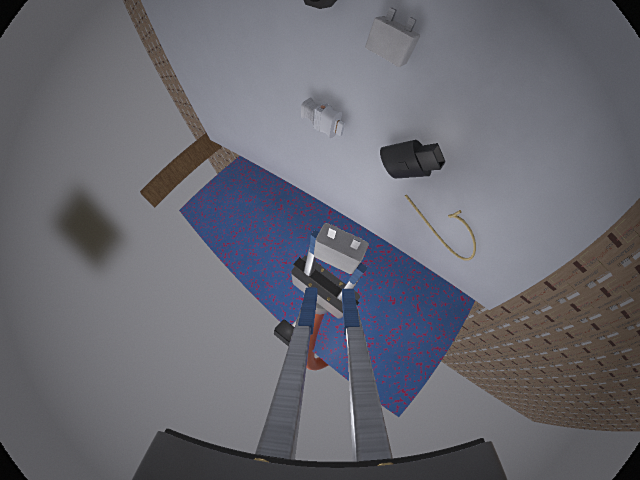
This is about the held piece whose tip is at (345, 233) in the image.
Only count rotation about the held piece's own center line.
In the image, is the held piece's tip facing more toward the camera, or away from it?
Toward
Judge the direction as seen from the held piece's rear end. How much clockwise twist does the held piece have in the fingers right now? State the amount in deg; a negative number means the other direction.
12
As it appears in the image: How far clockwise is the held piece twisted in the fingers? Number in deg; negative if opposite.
-12
